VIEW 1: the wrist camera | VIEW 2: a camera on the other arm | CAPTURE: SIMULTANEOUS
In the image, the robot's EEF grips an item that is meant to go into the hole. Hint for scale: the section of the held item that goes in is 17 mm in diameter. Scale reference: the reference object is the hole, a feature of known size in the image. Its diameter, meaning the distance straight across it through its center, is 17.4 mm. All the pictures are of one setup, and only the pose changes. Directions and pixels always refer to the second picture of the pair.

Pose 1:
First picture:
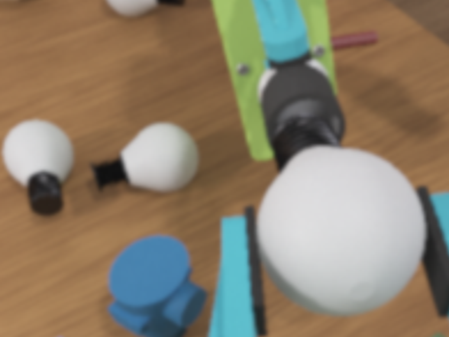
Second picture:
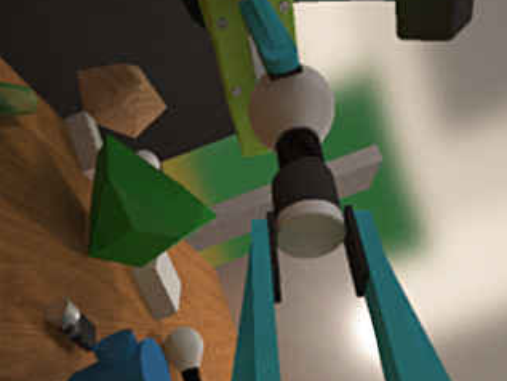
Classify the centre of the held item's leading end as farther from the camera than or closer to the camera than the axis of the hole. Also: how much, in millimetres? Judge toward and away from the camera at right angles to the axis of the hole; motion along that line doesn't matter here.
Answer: Farther, 1.9 mm
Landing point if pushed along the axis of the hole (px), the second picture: (305, 188)

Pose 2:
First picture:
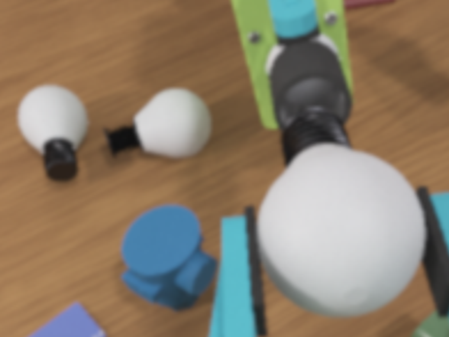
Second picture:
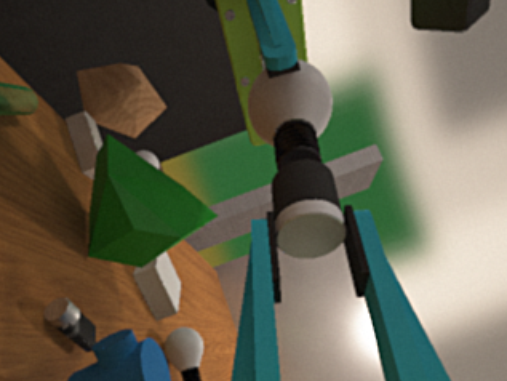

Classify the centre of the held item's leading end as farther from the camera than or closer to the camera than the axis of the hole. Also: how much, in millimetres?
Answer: Farther, 1.6 mm
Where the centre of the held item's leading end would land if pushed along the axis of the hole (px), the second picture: (302, 188)

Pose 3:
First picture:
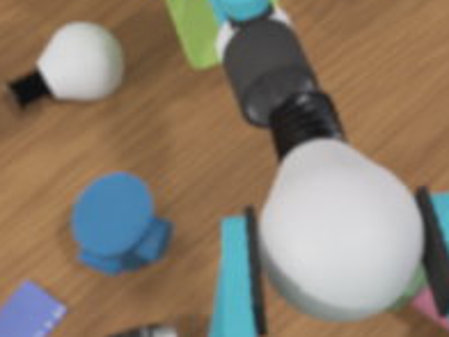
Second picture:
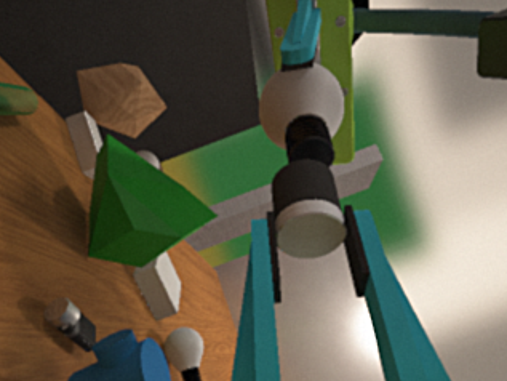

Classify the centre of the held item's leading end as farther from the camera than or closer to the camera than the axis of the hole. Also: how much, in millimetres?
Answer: Closer, 2.1 mm
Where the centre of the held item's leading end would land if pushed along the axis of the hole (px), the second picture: (315, 177)

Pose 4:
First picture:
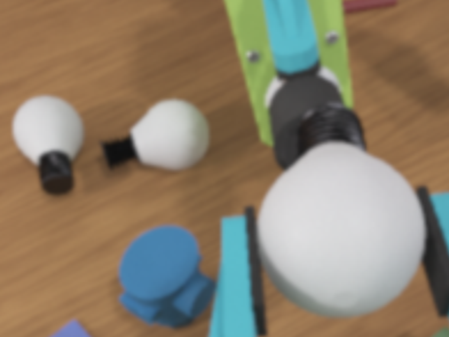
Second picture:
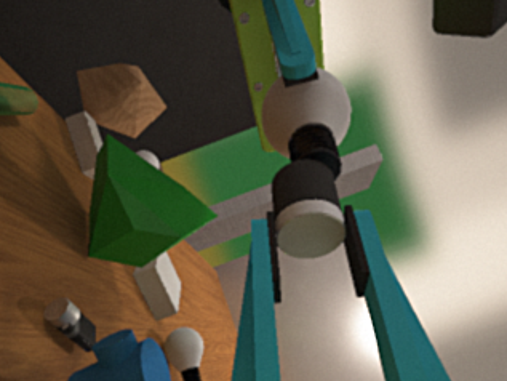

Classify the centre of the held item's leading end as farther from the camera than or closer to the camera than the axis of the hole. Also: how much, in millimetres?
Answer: Closer, 3.8 mm
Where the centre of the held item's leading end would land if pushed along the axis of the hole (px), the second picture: (317, 173)
